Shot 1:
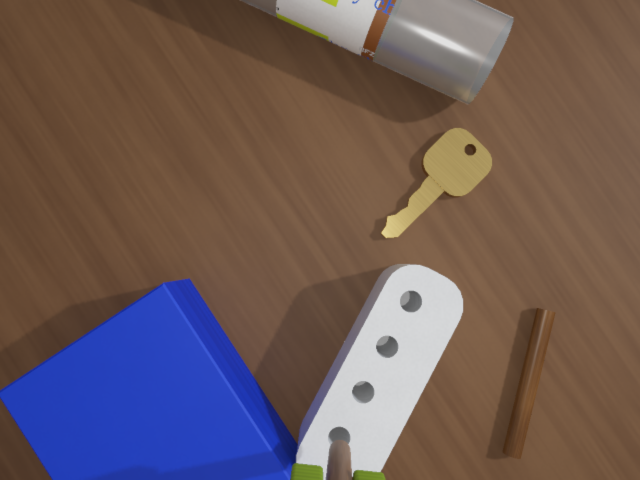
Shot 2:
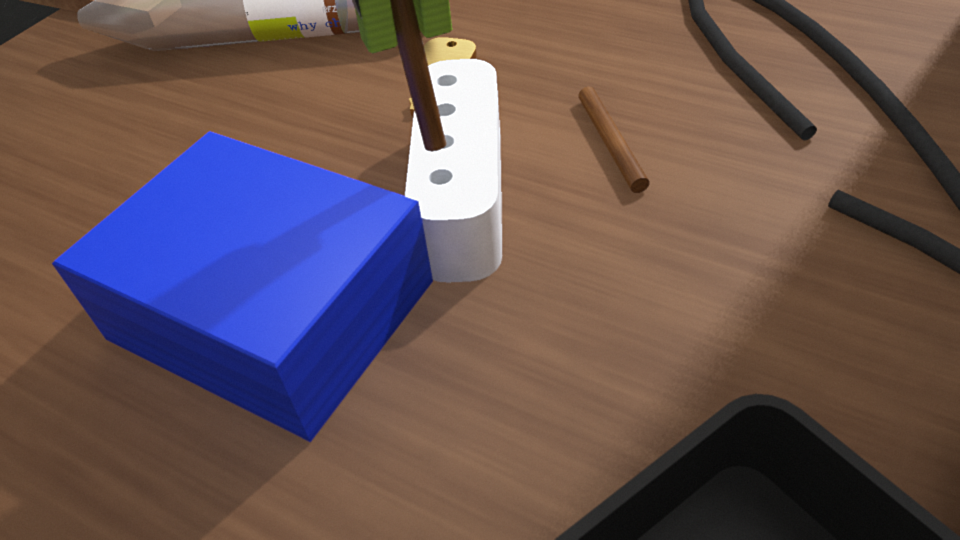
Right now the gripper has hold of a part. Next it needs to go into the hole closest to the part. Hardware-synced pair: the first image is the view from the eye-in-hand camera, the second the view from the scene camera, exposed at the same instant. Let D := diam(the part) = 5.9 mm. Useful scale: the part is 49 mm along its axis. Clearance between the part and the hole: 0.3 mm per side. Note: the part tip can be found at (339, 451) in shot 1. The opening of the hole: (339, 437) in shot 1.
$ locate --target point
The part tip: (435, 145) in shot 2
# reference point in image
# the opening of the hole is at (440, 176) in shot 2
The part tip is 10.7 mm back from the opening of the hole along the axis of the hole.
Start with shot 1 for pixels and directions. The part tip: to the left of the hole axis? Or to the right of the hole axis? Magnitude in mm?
left, 0.2 mm
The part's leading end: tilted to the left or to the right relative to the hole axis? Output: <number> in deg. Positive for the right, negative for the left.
2
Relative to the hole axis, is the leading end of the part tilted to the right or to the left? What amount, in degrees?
right, 2 degrees
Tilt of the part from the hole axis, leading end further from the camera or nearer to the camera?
further
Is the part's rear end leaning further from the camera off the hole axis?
no
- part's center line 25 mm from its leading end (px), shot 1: (339, 475)
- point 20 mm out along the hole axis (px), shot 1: (341, 464)
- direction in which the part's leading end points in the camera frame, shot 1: [0.04, 0.16, 0.99]
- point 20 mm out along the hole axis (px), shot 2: (431, 115)
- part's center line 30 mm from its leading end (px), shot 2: (408, 36)
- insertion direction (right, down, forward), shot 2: [0.07, 0.67, 0.74]
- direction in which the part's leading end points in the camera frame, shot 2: [0.17, 0.73, 0.66]
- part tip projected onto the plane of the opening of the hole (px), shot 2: (440, 177)
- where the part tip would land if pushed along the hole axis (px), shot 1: (338, 437)
